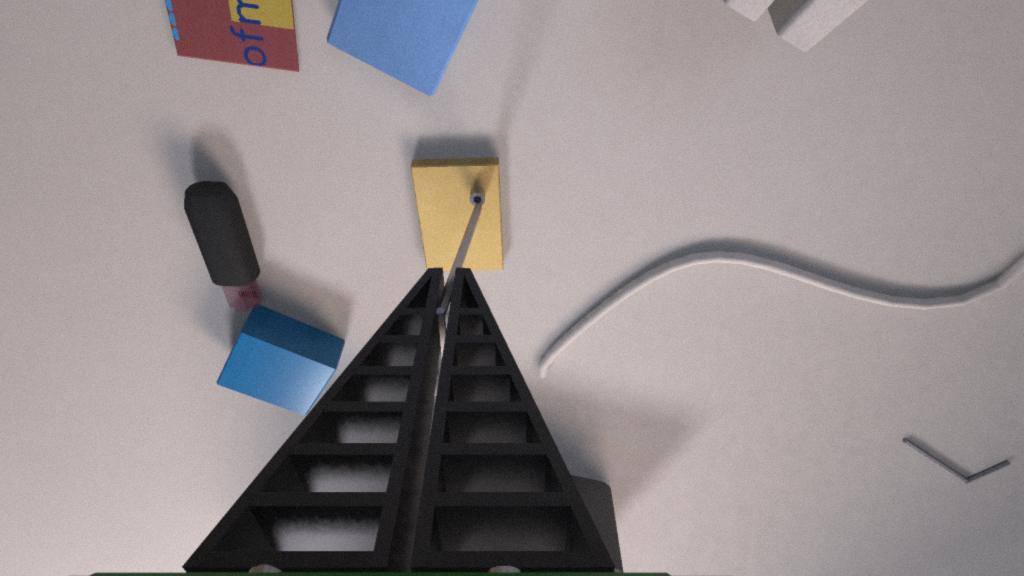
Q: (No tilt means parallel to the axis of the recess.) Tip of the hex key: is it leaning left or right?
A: Right.
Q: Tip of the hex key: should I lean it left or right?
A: Left.
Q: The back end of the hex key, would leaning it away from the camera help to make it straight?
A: Yes
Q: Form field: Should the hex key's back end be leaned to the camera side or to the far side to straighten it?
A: The back end should be leaned 5.7° to the far side.
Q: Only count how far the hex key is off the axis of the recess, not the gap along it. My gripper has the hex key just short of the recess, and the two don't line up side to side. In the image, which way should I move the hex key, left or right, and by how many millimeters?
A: Left, 0.7 mm
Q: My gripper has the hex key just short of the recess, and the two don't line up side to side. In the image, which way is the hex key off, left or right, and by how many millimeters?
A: Right, 0.7 mm
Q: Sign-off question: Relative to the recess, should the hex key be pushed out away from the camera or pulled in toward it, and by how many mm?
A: In toward the camera, 2.6 mm
